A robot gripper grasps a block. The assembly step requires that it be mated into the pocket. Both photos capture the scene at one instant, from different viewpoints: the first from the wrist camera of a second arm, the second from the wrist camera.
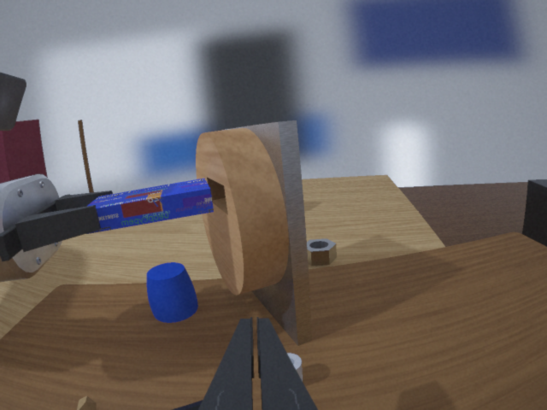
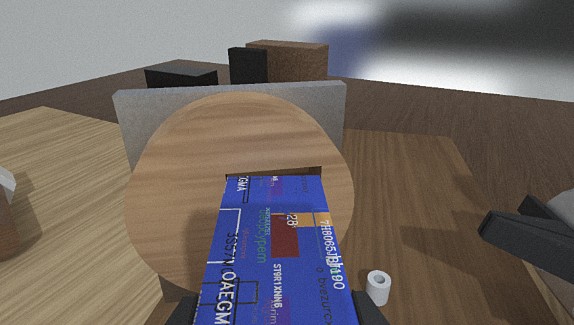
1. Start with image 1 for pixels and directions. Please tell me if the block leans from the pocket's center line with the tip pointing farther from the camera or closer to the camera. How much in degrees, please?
closer, 7°
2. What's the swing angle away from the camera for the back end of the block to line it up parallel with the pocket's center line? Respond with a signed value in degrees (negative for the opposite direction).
-7
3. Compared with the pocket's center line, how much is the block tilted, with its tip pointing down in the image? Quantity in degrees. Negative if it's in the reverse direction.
1
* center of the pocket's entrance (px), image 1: [216, 194]
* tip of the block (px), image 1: [208, 193]
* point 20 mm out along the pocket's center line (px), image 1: [186, 200]
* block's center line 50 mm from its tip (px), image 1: [133, 206]
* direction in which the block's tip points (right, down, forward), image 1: [0.96, -0.17, 0.23]
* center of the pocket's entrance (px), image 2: [274, 185]
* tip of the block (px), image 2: [273, 188]
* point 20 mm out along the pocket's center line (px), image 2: [281, 209]
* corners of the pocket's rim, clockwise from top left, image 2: [225, 174], [321, 165], [320, 195], [228, 204]
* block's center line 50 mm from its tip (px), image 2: [275, 266]
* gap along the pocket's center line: 5 mm
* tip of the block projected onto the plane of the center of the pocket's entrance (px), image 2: [272, 183]
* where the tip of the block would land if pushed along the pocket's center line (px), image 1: [215, 192]
